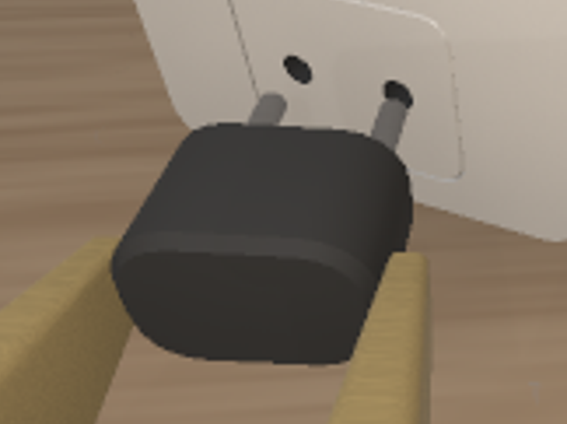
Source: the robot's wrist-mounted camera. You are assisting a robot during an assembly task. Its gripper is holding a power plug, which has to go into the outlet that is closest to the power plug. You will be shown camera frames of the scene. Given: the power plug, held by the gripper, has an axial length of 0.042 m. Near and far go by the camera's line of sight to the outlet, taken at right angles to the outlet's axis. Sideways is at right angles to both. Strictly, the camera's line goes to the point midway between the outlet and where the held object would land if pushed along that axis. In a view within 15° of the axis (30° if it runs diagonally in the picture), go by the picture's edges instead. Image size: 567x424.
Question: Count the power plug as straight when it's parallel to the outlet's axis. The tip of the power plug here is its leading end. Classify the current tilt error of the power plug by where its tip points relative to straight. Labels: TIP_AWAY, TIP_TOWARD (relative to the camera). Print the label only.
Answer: TIP_AWAY
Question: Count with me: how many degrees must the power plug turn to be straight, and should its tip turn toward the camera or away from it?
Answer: 15 degrees, toward the camera.
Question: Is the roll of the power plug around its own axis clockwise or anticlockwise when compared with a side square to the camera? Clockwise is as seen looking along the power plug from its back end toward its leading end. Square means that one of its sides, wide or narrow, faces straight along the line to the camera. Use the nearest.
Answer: Anticlockwise
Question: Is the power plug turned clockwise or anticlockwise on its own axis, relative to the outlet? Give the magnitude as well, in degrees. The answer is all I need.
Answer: Clockwise, 3 degrees
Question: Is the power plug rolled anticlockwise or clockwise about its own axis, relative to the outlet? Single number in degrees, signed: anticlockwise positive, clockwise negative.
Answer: -3
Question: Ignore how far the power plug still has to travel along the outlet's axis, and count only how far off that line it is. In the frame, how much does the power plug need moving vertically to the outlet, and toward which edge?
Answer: 1 mm, toward the top edge
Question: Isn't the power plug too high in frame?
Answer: No
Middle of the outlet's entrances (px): (347, 82)
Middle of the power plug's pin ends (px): (334, 104)
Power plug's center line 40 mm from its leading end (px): (252, 299)
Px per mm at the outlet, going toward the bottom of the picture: 6.3
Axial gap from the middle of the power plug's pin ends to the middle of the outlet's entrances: 4 mm
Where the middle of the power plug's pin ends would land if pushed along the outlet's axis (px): (349, 91)
